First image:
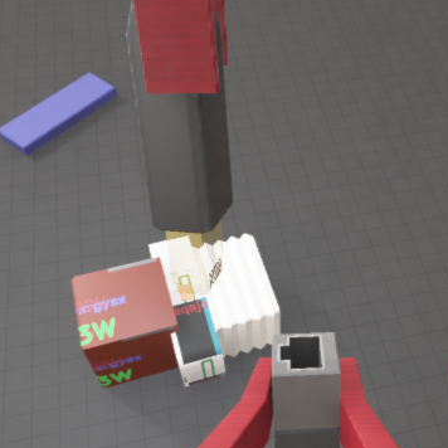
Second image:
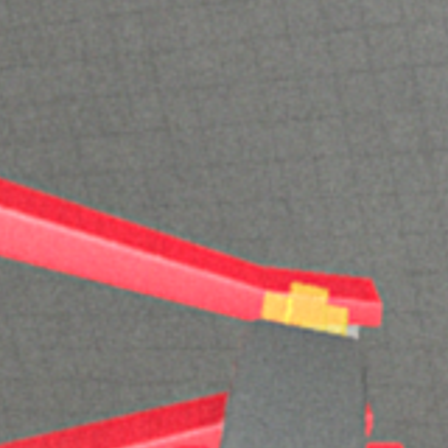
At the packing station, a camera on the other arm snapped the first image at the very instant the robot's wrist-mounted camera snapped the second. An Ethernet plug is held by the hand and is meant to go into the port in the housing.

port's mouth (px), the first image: (305, 352)
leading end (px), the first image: (201, 280)
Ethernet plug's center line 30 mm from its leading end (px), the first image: (187, 143)
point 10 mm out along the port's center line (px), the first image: (304, 315)
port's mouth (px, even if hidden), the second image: (310, 393)
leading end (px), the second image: (301, 320)
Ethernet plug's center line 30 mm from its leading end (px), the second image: (293, 420)
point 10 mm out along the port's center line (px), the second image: (308, 422)
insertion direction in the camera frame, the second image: [-0.01, -0.34, 0.94]
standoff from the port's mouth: 20.1 mm
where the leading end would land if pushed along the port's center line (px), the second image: (306, 268)
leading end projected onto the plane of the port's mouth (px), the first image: (209, 356)
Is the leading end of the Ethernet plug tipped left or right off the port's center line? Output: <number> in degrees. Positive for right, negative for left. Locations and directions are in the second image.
0
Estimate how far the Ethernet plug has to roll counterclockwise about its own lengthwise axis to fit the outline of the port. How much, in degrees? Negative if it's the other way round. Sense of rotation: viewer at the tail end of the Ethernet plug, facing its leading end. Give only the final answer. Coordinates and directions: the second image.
13
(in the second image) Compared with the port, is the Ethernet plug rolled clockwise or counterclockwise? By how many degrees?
clockwise, 13°
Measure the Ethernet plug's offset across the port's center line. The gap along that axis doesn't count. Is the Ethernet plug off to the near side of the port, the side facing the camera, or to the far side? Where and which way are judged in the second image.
near
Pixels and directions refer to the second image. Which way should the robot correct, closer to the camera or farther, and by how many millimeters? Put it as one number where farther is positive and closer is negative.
+21.6 mm
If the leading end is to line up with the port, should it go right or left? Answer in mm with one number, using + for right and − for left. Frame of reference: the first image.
21.6
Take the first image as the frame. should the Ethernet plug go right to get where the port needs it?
yes
